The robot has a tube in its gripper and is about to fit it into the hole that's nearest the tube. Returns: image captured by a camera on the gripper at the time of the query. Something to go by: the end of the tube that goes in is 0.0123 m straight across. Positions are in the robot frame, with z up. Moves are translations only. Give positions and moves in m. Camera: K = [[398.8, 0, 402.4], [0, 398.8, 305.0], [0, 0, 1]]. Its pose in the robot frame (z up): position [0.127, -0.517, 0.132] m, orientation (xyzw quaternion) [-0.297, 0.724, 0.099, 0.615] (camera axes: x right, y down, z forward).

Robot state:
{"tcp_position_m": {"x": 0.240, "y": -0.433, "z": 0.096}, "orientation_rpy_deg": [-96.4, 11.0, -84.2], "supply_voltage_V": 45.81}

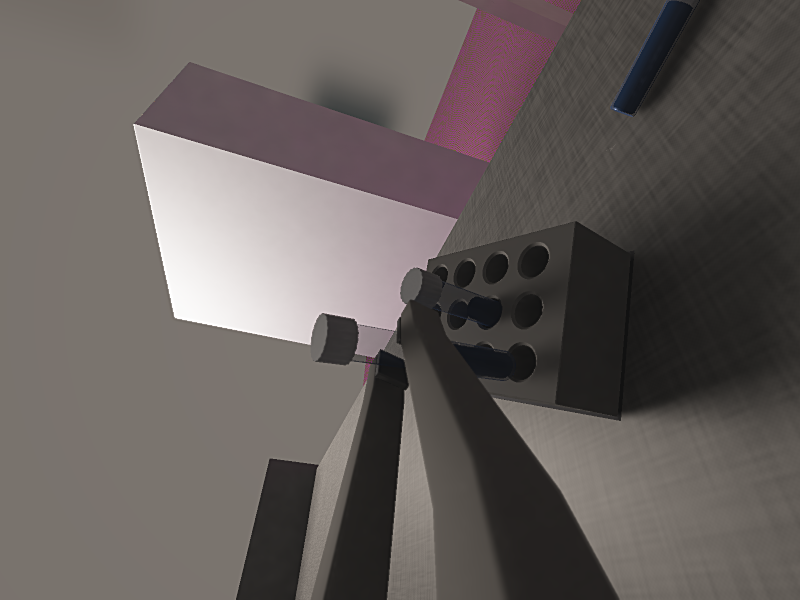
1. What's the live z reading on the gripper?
0.096
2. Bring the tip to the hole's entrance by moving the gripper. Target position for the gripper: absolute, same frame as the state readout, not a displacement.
{"x": 0.240, "y": -0.437, "z": 0.092}
